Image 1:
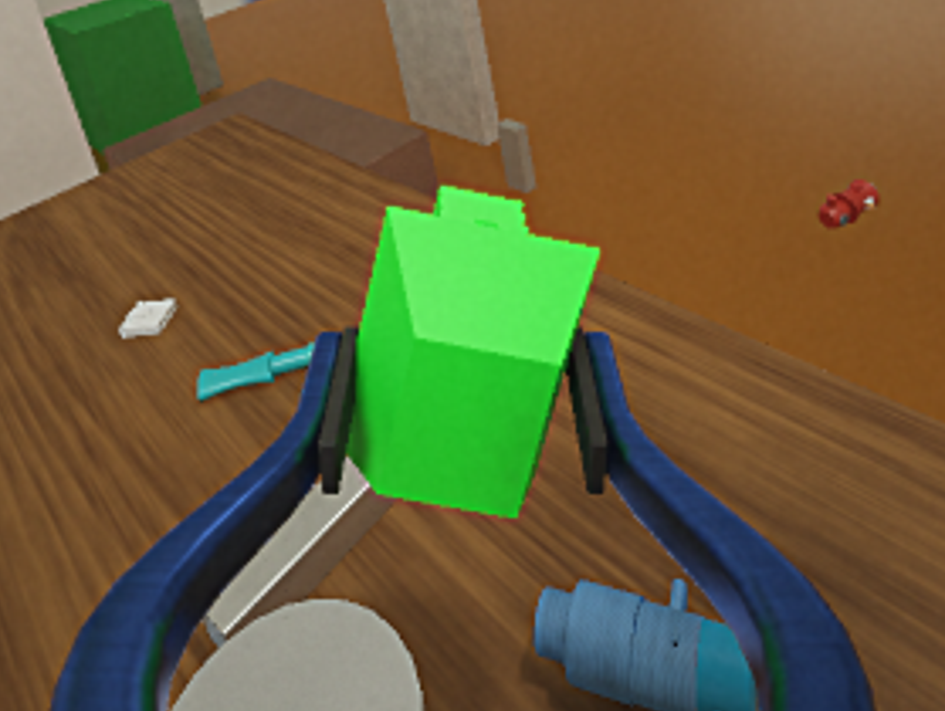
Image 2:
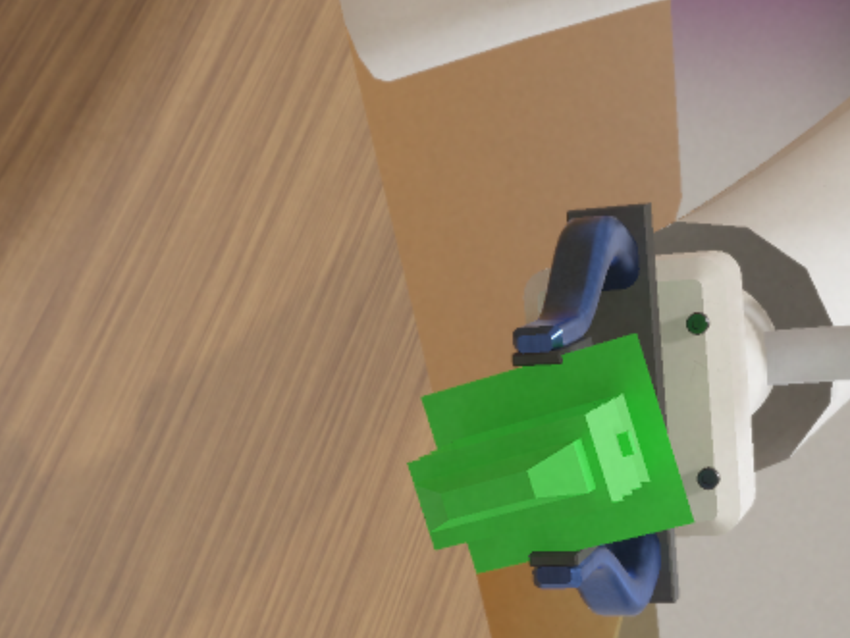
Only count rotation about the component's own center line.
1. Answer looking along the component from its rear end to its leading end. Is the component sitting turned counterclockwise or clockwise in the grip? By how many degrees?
Clockwise, 13°
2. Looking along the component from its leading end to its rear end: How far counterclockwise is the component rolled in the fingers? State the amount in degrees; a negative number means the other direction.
13
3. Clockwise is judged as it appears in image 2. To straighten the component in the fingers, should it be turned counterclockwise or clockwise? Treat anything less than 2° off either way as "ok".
Clockwise
